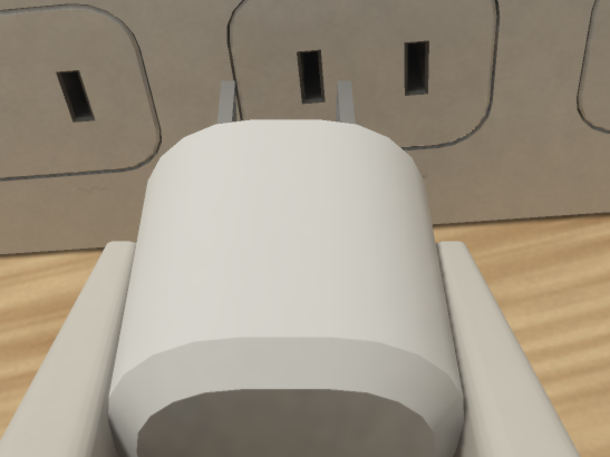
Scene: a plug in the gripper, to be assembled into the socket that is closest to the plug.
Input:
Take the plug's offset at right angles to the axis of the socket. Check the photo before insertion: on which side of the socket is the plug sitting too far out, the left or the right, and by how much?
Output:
The left, 9 mm
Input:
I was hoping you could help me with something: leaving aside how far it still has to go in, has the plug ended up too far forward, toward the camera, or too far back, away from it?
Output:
forward
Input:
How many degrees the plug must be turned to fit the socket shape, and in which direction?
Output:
5.6° counterclockwise
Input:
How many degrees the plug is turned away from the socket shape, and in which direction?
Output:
5.6° clockwise
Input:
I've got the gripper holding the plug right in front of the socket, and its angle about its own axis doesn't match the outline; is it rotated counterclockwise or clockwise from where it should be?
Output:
It's rotated 5.6° clockwise from where it should be.
